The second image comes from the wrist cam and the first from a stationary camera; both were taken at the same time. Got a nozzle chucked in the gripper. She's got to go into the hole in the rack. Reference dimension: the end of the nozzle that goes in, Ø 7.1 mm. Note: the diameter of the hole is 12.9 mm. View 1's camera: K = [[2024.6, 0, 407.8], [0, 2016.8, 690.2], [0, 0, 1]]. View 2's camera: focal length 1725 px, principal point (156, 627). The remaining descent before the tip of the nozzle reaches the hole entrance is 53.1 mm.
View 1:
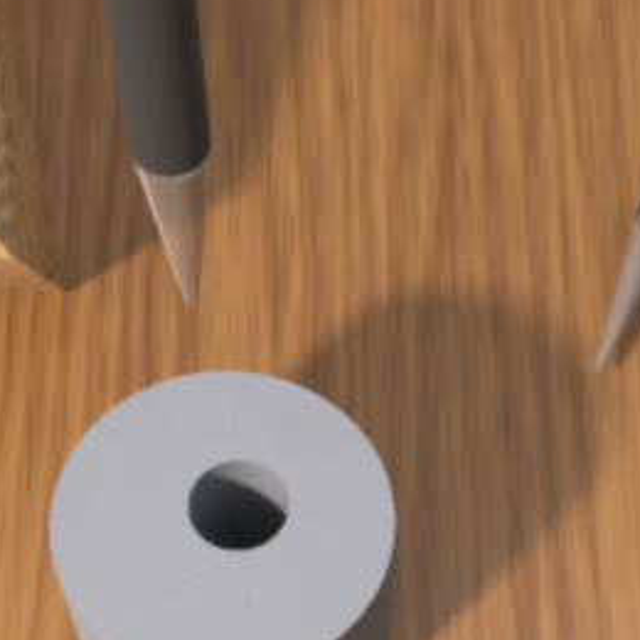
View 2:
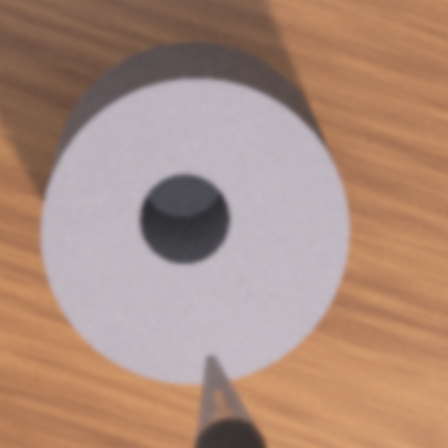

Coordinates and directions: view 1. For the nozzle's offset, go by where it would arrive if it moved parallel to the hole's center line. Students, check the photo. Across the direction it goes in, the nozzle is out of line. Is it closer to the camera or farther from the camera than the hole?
Closer
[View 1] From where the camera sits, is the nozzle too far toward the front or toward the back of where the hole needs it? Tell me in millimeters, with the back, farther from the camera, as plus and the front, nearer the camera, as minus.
-2.8 mm
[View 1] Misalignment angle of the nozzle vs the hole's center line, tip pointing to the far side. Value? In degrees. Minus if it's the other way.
2
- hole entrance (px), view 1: (238, 505)
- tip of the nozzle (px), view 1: (191, 300)
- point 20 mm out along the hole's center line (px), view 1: (228, 429)
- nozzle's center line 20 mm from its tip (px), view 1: (176, 191)
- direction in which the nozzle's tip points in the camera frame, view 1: [-0.03, 0.33, 0.94]
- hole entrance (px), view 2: (184, 219)
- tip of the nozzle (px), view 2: (211, 360)
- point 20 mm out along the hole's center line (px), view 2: (186, 258)
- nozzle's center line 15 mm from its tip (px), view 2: (220, 406)
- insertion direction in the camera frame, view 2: [0.00, -0.47, 0.89]
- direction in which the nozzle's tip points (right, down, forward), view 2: [-0.04, -0.47, 0.88]
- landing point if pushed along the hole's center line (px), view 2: (201, 237)
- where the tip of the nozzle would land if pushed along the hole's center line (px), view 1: (224, 527)
